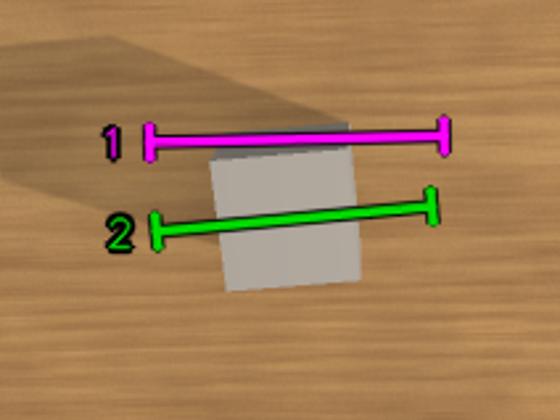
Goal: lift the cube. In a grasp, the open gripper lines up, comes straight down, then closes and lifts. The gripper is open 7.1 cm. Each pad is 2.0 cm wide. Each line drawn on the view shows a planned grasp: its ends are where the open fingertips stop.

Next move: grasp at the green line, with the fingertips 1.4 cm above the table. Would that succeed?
Yes
